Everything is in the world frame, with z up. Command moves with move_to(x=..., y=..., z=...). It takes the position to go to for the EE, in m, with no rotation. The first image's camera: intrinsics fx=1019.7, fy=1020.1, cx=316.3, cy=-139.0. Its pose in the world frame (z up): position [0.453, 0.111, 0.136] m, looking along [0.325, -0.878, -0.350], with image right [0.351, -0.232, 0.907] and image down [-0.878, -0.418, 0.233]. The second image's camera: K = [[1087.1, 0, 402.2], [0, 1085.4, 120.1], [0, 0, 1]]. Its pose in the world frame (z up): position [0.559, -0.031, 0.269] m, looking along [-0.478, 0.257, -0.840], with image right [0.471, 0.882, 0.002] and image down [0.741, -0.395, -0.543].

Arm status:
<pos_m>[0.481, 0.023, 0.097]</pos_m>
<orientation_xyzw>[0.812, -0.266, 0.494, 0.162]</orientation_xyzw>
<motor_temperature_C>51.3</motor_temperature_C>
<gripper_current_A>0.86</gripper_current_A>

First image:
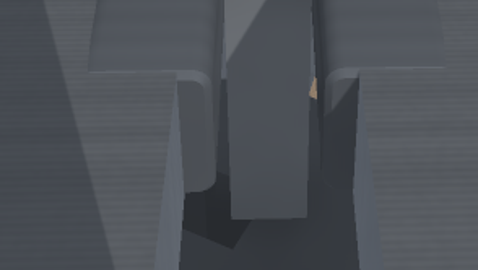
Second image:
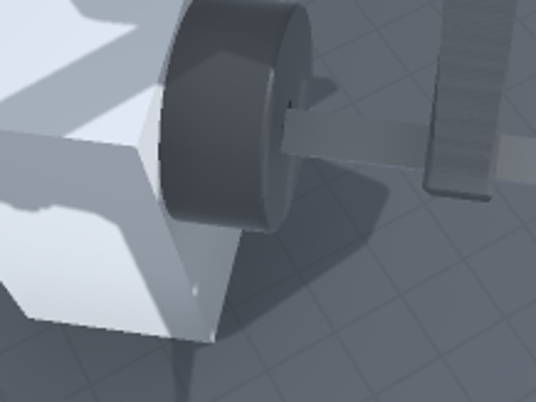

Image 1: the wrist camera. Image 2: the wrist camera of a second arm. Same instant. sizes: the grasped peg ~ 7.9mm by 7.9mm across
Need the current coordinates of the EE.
[0.481, 0.023, 0.097]
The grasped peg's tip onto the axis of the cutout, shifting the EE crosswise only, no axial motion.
move_to(x=0.478, y=0.025, z=0.093)
